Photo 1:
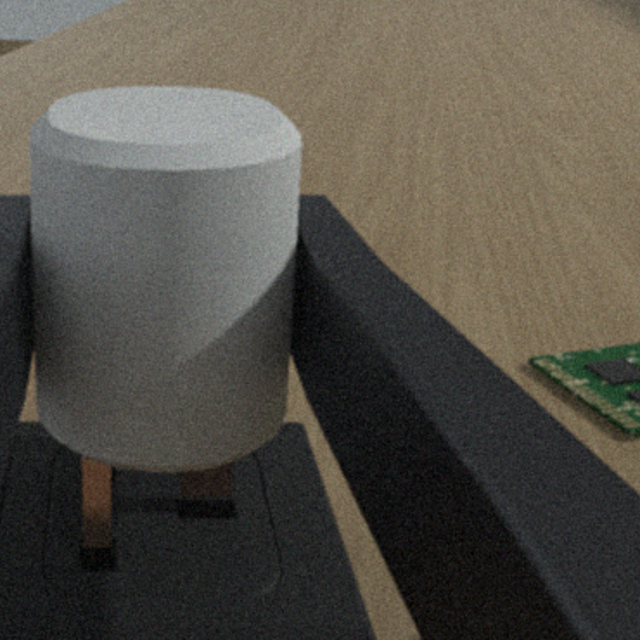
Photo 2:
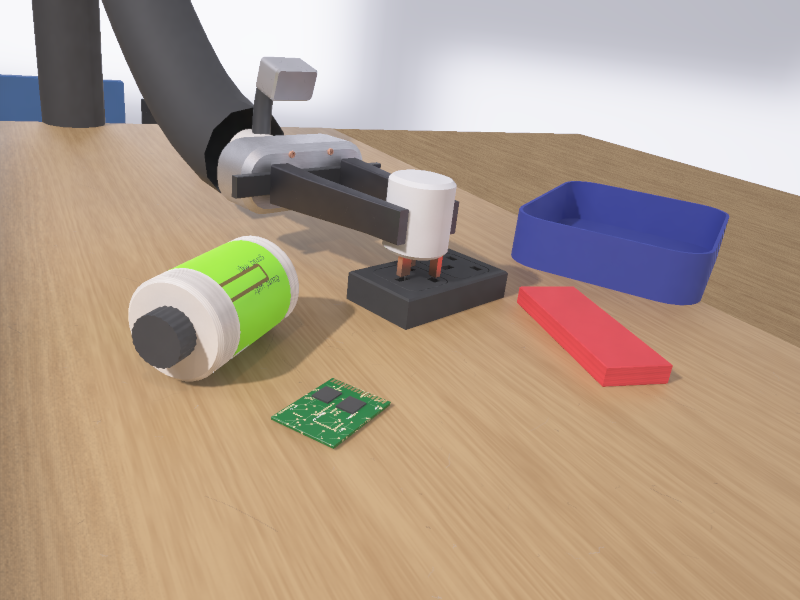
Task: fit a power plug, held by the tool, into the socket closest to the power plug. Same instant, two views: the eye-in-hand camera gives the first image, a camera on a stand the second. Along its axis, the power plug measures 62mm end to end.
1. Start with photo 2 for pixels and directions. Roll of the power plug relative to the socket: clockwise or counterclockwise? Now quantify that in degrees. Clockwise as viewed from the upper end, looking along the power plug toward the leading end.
0°
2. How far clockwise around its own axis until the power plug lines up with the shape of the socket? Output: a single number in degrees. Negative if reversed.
0
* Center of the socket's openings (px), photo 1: (158, 507)
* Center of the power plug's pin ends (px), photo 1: (158, 491)
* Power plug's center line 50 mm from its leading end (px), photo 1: (163, 193)
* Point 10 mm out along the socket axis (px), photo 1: (159, 452)
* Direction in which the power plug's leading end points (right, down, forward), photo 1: [0.00, 0.96, 0.28]
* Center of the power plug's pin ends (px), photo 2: (411, 273)
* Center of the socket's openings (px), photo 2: (410, 276)
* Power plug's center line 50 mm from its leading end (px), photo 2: (420, 196)
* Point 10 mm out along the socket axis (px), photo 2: (412, 262)
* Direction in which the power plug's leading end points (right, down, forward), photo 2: [-0.11, 0.91, 0.39]
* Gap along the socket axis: 2.6 mm
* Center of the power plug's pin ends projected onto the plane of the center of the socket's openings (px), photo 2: (410, 277)
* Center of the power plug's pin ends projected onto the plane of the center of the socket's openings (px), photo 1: (158, 505)
